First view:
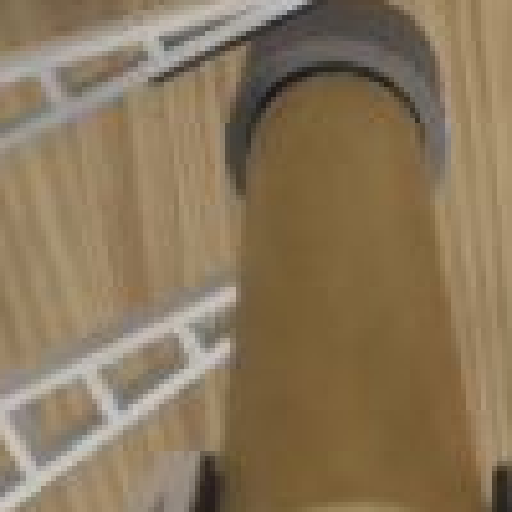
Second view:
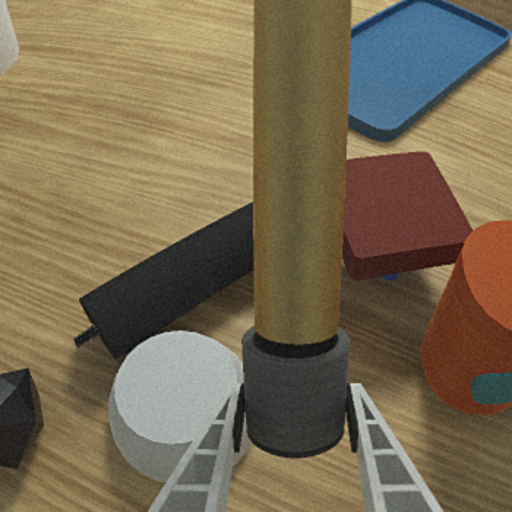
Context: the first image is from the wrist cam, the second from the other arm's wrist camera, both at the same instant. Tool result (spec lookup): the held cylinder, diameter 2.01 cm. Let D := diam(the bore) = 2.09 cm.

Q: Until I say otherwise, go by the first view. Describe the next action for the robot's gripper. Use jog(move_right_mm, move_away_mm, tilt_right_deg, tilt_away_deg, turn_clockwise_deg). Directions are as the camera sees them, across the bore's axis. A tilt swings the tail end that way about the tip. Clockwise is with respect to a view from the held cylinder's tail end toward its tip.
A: jog(-0.2, -0.2, -2, 0, 0)
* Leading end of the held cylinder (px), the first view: x=336, y=156
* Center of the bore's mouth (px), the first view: x=335, y=147
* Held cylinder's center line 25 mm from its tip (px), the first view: x=338, y=228
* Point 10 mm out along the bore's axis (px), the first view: x=333, y=173
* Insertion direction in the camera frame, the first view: [0.01, -0.43, 0.90]
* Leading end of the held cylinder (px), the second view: x=296, y=326
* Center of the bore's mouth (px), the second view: x=295, y=337
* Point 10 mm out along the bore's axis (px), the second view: x=295, y=299
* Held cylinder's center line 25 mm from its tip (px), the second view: x=298, y=224
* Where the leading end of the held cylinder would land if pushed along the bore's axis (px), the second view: x=296, y=337
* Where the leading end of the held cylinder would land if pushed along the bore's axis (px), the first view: x=336, y=149
